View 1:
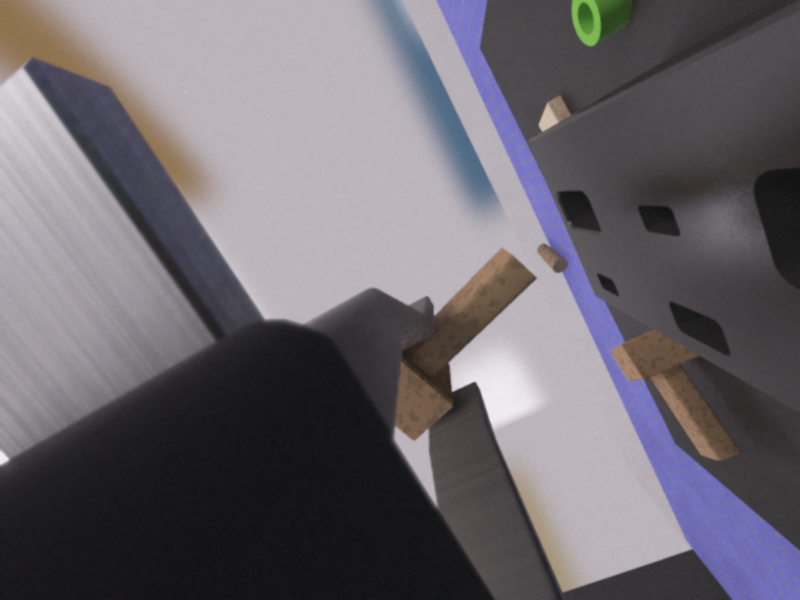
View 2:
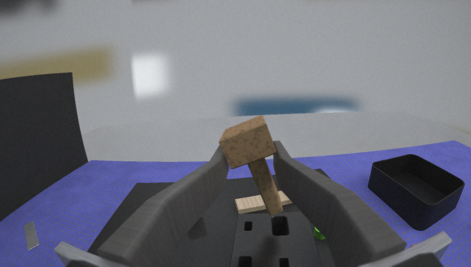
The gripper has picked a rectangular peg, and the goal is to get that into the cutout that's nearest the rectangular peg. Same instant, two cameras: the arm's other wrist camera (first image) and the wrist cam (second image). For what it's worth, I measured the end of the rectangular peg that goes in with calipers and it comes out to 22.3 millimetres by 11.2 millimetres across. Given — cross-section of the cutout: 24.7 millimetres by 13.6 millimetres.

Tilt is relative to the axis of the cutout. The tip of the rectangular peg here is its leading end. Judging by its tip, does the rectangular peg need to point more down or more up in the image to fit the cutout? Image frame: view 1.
down

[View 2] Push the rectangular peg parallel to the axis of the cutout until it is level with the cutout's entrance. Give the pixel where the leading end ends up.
(273, 226)

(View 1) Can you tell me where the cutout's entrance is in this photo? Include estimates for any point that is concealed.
(576, 211)

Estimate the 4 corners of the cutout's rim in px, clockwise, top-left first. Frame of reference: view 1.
(555, 192), (585, 192), (602, 234), (570, 227)

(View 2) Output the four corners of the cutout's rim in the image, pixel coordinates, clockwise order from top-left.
(271, 216), (286, 215), (289, 234), (272, 235)

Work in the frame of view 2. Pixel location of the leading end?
(274, 205)

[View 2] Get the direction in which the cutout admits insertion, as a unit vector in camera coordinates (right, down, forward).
[0.07, 0.96, 0.26]

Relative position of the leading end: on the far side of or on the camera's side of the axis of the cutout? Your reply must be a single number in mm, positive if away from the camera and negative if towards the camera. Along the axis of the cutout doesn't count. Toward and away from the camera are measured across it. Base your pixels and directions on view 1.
0.3

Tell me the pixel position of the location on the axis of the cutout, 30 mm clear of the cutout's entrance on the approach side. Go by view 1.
(492, 256)

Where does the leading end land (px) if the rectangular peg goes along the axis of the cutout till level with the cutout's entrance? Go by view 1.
(584, 227)

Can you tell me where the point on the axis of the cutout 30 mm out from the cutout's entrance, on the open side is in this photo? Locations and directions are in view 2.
(281, 197)

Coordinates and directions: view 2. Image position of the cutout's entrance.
(280, 225)

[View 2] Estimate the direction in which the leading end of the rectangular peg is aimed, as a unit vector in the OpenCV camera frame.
[0.39, 0.90, 0.19]

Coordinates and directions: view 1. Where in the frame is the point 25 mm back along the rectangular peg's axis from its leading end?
(465, 313)

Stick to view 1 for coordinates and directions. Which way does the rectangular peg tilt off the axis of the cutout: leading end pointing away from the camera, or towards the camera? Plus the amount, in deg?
5.7 degrees towards

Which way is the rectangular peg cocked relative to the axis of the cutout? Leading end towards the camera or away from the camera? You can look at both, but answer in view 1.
Towards

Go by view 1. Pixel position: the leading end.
(518, 261)

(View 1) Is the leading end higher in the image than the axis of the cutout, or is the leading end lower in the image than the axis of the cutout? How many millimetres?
5.6 mm lower

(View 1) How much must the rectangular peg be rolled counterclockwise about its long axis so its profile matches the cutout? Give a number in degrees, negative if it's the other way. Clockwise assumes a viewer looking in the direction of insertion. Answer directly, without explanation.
-2.3

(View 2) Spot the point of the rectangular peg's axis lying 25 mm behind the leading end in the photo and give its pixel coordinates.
(264, 180)
